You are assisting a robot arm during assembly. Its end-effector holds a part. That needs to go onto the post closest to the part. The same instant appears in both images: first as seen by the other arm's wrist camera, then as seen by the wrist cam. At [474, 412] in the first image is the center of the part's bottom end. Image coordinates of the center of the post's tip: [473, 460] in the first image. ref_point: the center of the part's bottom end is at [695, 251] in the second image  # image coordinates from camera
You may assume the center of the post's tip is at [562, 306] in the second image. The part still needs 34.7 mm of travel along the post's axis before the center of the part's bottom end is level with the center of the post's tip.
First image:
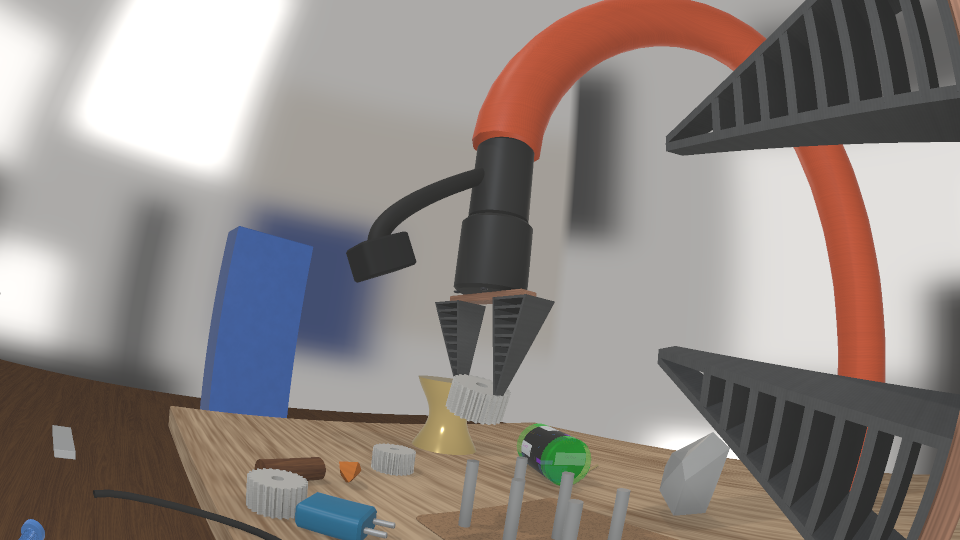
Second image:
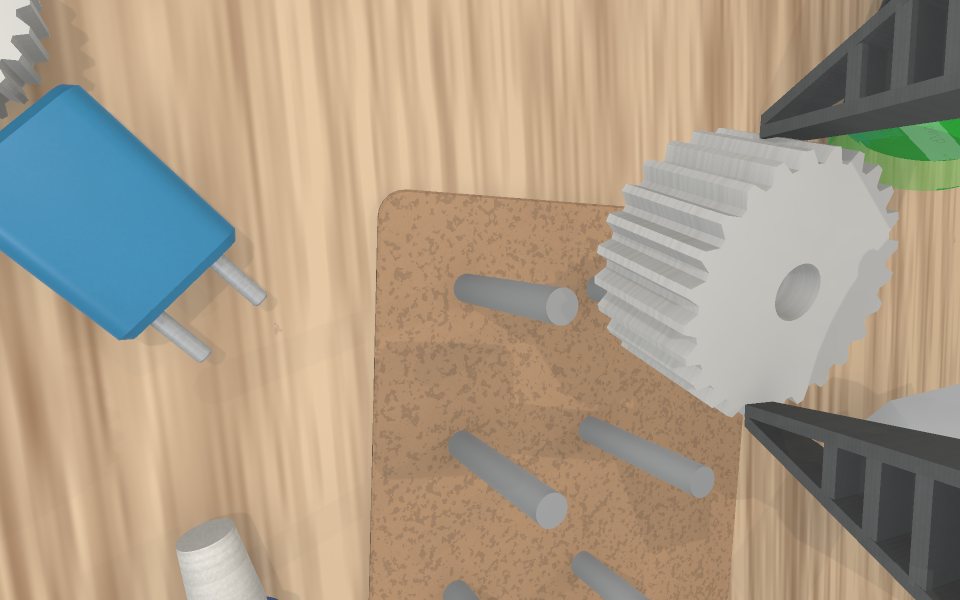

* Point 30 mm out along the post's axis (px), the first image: [478, 421]
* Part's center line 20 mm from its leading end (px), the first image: [481, 388]
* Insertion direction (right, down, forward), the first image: [-0.13, 0.97, -0.18]
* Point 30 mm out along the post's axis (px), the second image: [650, 323]
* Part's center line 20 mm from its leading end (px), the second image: [783, 286]
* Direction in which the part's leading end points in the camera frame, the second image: [-0.41, -0.35, 0.84]
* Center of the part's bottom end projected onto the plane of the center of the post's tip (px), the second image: [585, 247]
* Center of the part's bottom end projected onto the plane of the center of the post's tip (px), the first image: [468, 455]
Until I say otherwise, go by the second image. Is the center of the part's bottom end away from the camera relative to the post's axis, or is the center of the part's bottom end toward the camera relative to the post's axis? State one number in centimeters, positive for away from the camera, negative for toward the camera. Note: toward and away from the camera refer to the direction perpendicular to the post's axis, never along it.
+0.44
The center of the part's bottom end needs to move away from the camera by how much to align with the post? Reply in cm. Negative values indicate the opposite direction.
-0.44
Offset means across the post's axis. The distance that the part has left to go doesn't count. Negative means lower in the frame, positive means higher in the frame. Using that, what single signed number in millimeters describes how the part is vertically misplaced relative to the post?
+14.5 mm
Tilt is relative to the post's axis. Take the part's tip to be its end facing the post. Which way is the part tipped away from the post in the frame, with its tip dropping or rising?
rising
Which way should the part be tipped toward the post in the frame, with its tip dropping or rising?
dropping
